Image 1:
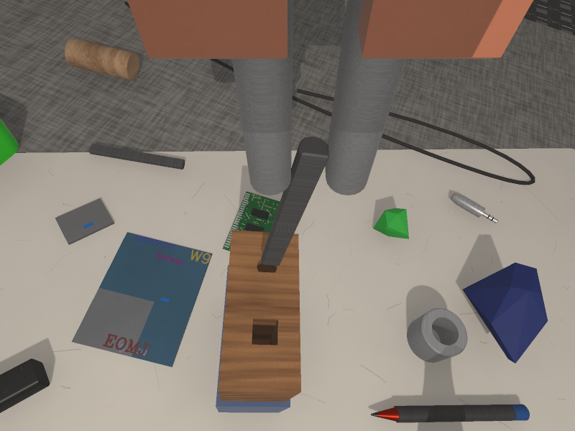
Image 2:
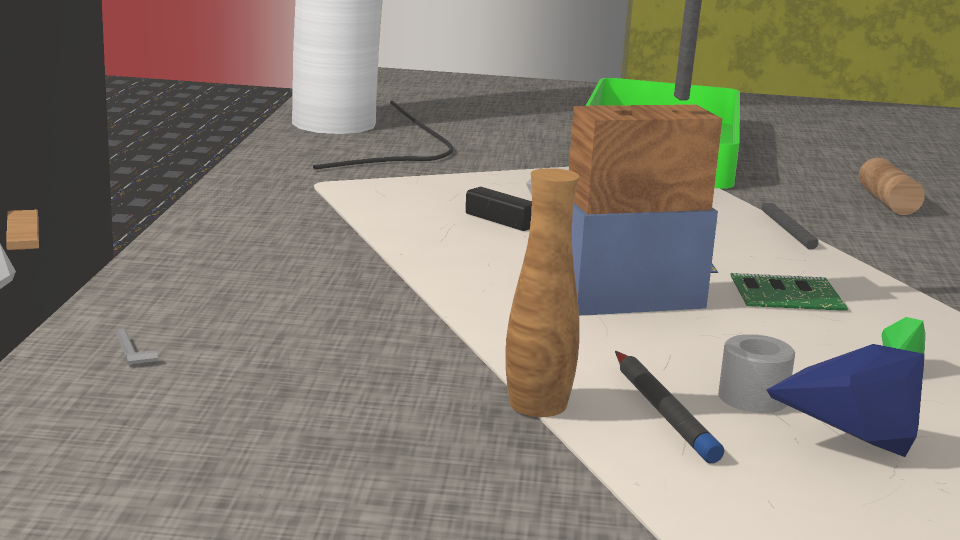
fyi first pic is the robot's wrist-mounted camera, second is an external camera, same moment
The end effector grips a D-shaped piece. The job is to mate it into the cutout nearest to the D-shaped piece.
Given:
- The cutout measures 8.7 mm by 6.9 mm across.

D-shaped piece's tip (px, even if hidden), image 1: (270, 260)
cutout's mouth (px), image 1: (267, 266)
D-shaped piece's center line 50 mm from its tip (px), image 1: (295, 196)
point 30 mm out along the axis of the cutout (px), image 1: (273, 235)
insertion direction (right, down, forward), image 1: [-0.13, 0.50, 0.85]
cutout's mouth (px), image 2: (678, 112)
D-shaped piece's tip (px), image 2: (680, 98)
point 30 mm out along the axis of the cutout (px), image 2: (685, 51)
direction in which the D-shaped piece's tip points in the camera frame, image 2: [-0.06, 0.92, 0.40]
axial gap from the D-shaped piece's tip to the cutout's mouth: 7.2 mm
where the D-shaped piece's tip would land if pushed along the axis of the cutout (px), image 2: (679, 112)
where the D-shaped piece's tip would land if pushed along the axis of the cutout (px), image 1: (269, 267)
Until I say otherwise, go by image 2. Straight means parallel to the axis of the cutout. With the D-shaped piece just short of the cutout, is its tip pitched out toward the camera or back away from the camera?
Back away from the camera
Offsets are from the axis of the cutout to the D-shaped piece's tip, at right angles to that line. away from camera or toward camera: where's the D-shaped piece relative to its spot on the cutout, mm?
toward camera, 0.9 mm
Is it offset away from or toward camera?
Toward
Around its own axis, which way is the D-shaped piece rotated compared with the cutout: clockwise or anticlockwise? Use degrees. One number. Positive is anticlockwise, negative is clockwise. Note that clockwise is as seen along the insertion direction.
0
